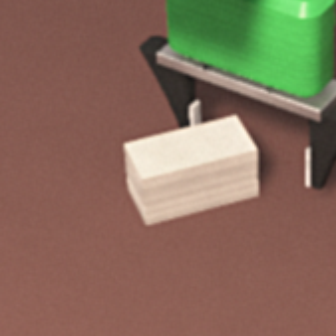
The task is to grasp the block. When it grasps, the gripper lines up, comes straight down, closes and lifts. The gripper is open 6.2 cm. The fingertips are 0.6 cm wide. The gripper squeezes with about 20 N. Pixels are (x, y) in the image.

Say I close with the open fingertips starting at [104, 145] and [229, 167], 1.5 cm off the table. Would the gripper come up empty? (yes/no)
yes
